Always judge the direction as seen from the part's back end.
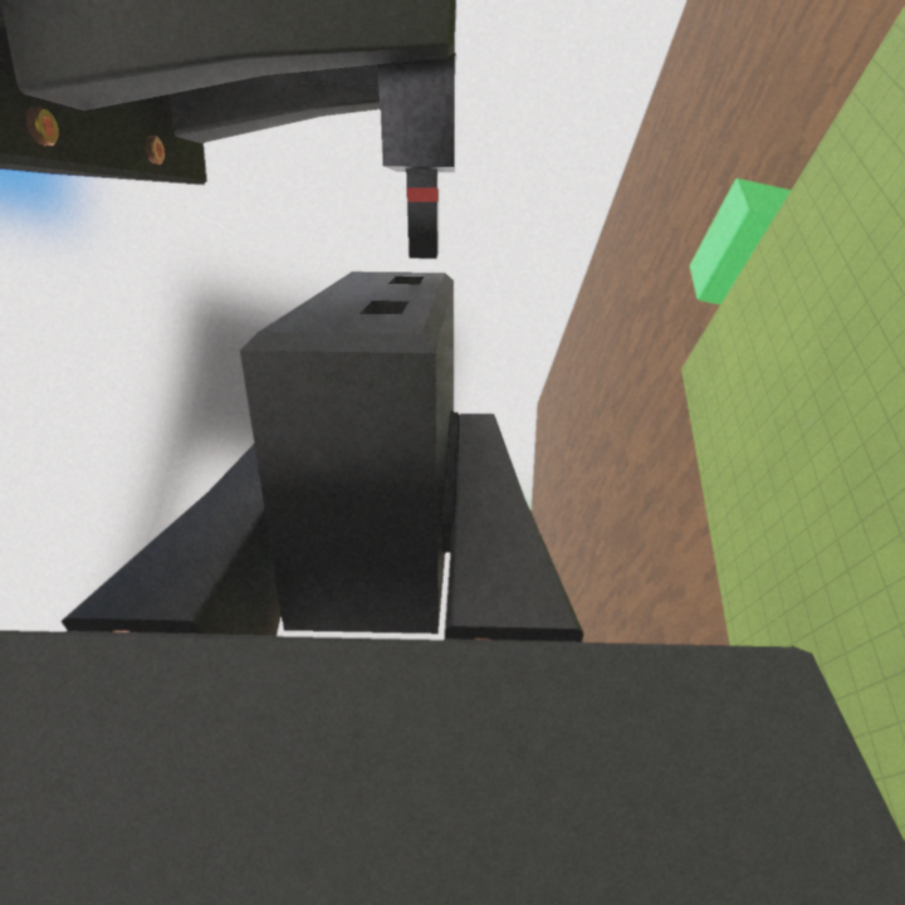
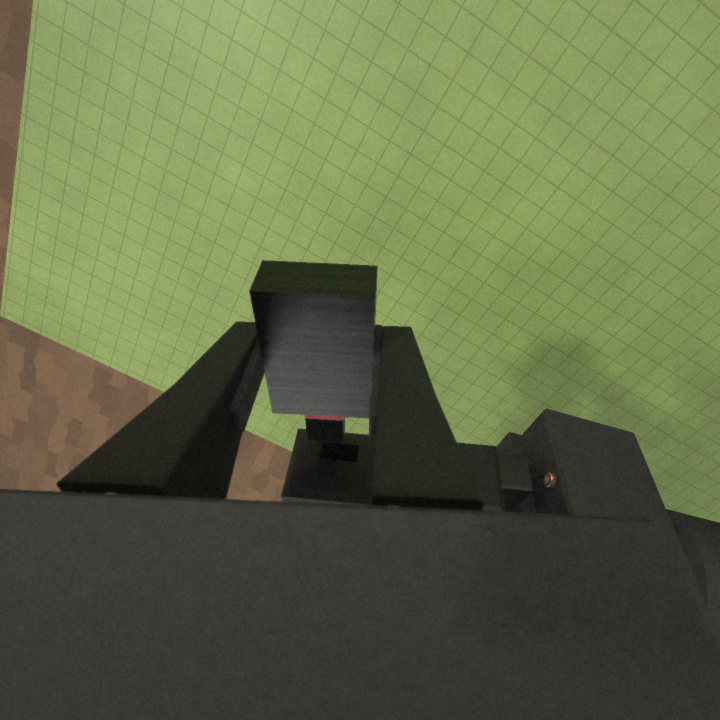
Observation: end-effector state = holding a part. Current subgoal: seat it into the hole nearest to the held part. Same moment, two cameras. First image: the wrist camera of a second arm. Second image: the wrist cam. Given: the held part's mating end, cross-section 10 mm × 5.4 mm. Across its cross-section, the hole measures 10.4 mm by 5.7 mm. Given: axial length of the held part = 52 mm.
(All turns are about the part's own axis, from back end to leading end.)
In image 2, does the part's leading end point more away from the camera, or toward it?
Away
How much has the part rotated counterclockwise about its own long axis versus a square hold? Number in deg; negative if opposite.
0
